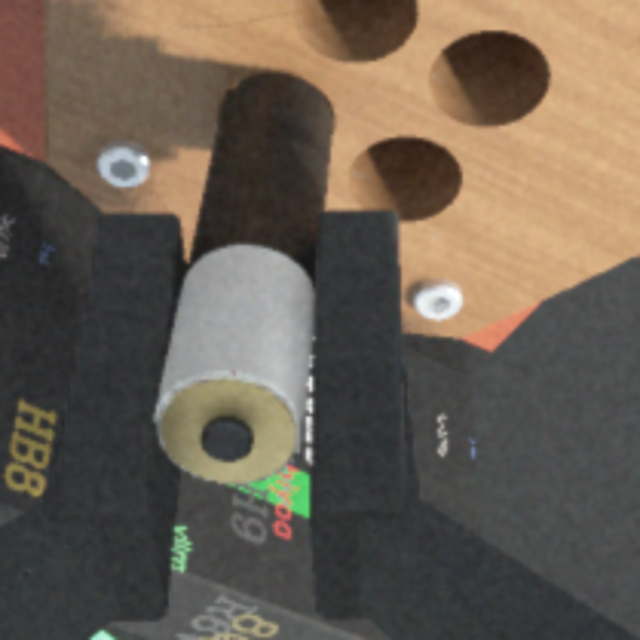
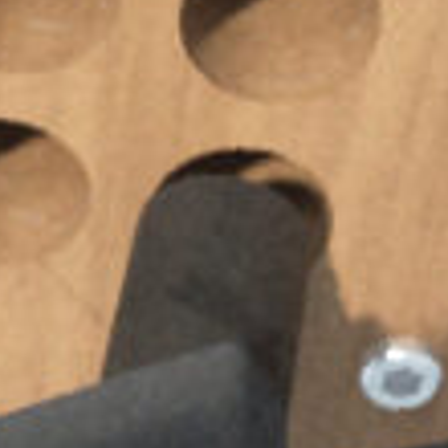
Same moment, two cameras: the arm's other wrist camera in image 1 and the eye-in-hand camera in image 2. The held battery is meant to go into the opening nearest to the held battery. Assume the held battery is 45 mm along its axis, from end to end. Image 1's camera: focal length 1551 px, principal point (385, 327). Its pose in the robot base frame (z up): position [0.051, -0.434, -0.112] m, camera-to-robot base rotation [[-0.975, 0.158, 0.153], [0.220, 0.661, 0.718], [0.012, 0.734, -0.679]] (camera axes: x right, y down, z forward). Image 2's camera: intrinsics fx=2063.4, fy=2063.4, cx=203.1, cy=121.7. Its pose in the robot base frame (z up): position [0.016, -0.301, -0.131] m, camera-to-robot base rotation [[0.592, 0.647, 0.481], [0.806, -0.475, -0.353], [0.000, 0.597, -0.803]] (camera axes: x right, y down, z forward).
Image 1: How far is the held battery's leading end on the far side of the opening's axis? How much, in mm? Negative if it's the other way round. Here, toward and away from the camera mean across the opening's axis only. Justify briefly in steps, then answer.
Image 1: tip at (277, 120), opening at (275, 120)
Image 2: tip at (225, 235), opening at (239, 222)
Let g be the gap along the axis, d the offset away from image 1's camera, and s the offset to the right in image 1
s ≈ 0.1 mm
In image 1 it looks 0.0 mm out along the axis: 0.64 g + 0.77 d = 0.0
In image 2 it looks 0.7 mm out along the axis: 0.63 g - 0.22 d - 0.74 s = 0.7
Solving: g = 1.0 mm, d = -0.8 mm
=> -0.8

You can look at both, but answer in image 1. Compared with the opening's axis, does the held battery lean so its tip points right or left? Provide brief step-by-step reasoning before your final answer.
Tip at (277, 120)
30 mm back along its center line: (246, 313)
If it were straight, that would be at (263, 364)
The difference has a component of 19.3 px left
At about 12.83 px/mm, that's 19.3 / 12.83 = 1.5 mm
Its rear end leans asin(1.5 / 30) = 3° that way, so its tip points right
=> Right

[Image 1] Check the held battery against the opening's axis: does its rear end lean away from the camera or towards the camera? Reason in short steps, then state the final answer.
If it were straight, the held battery would be seen about 40° from end-on
It's seen about 30° from end-on
Its rear end leans 40 - 30 = 10° towards the camera, so its tip points away from the camera
=> Towards
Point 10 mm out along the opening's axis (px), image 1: (271, 193)
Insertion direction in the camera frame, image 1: [-0.01, -0.73, 0.68]
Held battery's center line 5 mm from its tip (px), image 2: (213, 297)
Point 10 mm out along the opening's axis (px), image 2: (242, 338)
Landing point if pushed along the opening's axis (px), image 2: (225, 224)
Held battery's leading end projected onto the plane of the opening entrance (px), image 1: (277, 113)

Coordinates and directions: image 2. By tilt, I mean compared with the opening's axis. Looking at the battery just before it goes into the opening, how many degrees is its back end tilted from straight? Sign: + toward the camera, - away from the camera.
-6°
